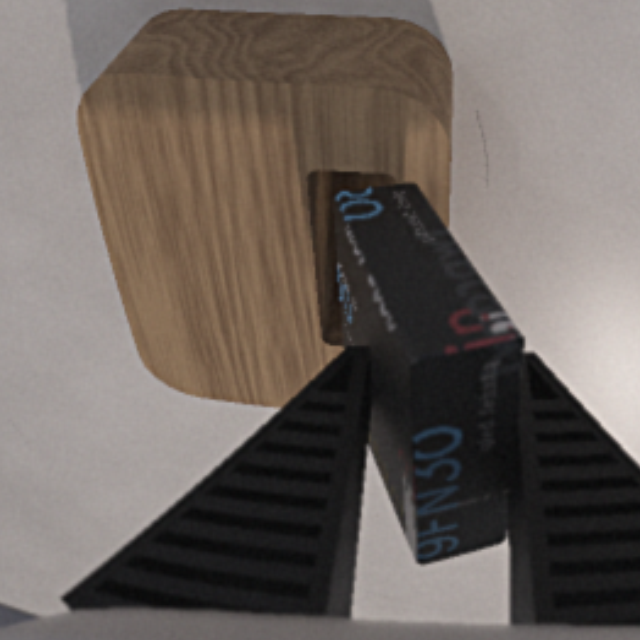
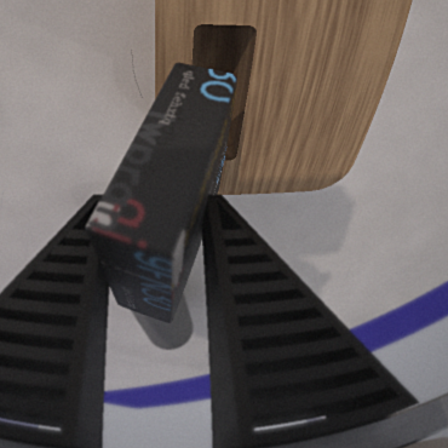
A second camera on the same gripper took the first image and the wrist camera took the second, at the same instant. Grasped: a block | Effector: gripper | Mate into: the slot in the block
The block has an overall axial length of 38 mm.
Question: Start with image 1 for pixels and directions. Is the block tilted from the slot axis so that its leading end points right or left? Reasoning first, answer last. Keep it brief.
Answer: Leading end at (380, 295)
30 mm back along its center line: (444, 424)
If it were straight, that would be at (359, 451)
The difference has a component of 78.2 px right
At about 7.97 px/mm, that's 78.2 / 7.97 = 9.8 mm
Its rear end leans asin(9.8 / 30) = 19° that way, so its leading end points left
So: Left
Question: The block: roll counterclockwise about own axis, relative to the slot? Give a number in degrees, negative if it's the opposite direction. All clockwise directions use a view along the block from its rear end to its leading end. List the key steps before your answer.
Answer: Across its leading end, its midline runs from (339, 301) to (419, 288)
Matched to the slot, that would run from (339, 301) to (419, 288)
So it's rolled about 0°
So: 0
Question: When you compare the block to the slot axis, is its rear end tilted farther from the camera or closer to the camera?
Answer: Closer
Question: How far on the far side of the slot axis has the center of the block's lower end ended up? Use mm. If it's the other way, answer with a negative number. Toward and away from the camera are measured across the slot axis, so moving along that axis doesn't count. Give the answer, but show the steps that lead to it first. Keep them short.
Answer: Image 1: leading end at (380, 295), slot at (355, 268)
Image 2: leading end at (200, 135), slot at (218, 101)
Let g be the gap along the axis, d the offset away from image 1's camera, and s the offset to the right in image 1
s ≈ 4.6 mm
In image 1 it looks 3.5 mm out along the axis: 0.68 g + 0.73 d - 0.02 s = 3.5
In image 2 it looks 6.7 mm out along the axis: 0.6 g - 0.73 d - 0.32 s = 6.7
Solving: g = 9.2 mm, d = -3.6 mm
So: -3.6
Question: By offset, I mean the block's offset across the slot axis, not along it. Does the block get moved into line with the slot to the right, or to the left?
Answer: left
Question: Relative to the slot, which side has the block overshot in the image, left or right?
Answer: Right
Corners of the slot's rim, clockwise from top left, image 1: (306, 169), (396, 174), (398, 350), (322, 344)
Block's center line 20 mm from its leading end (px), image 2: (171, 207)
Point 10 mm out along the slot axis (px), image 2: (224, 127)
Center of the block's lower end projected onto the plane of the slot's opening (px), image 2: (197, 110)
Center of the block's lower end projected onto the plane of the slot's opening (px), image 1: (385, 257)
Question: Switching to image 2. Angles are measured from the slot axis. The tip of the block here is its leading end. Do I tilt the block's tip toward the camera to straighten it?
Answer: No.
